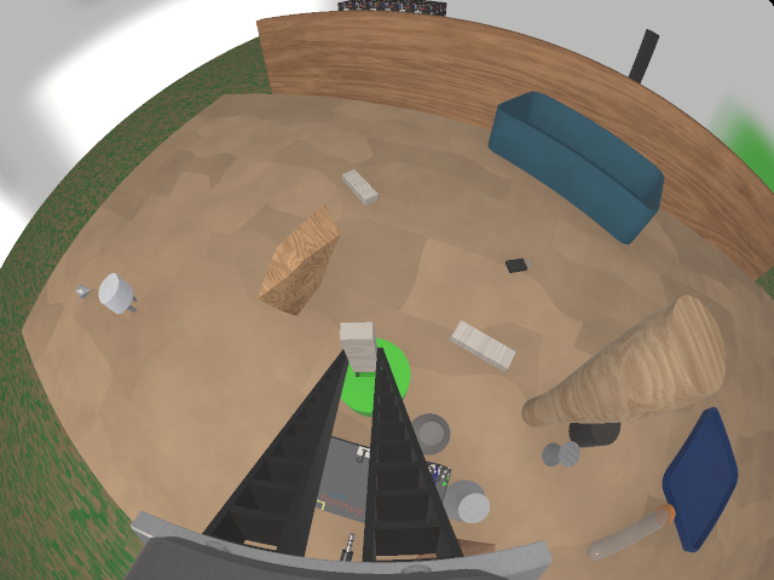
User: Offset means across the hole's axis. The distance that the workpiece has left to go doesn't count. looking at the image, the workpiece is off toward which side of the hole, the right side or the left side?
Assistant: the left side
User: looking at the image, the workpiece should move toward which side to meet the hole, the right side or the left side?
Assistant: the right side
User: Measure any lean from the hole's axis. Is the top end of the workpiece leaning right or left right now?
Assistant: Left
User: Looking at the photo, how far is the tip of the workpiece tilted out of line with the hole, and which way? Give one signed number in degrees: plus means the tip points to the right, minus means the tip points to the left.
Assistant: 2°
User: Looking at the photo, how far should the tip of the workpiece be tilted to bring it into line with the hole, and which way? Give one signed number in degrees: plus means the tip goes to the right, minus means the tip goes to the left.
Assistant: -2°
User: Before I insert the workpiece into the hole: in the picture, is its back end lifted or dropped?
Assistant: Lifted
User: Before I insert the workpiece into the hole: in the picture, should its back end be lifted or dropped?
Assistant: Dropped
